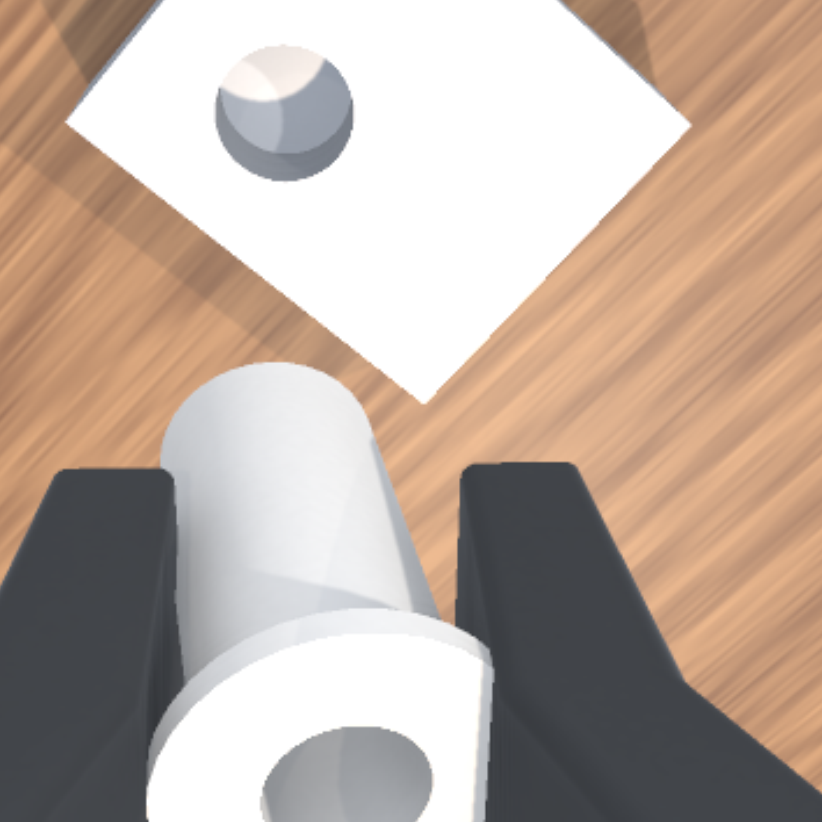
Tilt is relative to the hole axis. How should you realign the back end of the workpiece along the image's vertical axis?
Tilt it up
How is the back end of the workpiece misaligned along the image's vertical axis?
Tilted down
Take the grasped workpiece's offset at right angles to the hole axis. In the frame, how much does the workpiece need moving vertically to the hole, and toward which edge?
5.3 mm, toward the top edge
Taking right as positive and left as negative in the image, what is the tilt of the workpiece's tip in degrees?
-8°
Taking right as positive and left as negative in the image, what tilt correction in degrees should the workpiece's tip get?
8°
